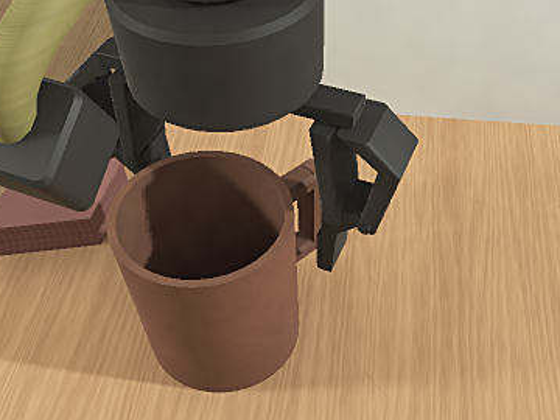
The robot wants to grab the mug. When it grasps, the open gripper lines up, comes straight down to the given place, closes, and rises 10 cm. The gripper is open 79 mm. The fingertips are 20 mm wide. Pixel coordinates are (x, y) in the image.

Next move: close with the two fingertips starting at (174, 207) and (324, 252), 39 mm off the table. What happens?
It's held firmly, and lifts cleanly.
